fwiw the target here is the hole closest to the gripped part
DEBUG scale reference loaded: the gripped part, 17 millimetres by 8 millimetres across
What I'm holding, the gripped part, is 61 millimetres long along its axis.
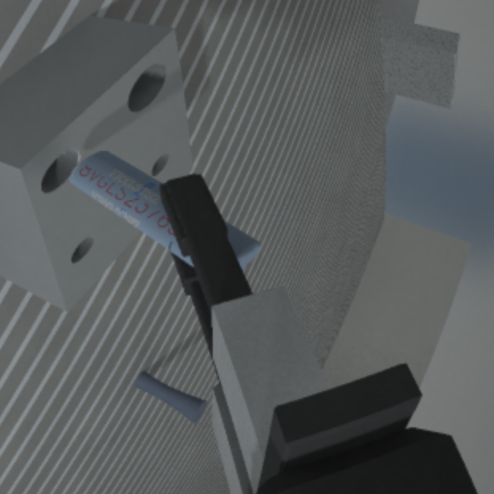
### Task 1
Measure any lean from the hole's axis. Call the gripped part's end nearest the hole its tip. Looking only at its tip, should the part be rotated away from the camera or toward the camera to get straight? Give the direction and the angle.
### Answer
Toward the camera, 7.6°
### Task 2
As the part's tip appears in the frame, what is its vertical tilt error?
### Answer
Tip tilted up
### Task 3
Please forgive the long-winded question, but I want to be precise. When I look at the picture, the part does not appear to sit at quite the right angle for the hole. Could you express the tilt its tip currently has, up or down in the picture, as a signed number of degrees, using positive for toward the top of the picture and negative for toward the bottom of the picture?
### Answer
+9.8°
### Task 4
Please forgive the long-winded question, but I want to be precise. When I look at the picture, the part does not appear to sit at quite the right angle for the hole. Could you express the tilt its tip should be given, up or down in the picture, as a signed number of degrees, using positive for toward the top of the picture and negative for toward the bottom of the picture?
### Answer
-9.8°
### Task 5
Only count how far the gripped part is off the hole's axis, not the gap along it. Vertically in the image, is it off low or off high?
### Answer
High
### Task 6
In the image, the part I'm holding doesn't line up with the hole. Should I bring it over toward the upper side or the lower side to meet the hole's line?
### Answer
lower
